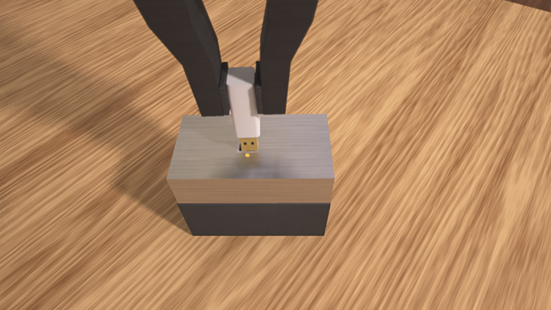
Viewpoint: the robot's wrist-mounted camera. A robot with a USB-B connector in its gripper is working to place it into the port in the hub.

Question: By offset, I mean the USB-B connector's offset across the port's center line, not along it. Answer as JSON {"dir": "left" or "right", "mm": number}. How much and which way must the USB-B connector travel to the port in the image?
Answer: {"dir": "left", "mm": 0.9}

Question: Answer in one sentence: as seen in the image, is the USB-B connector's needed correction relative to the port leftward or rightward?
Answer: Its needed correction is leftward.

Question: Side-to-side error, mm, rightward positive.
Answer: 0.9 mm
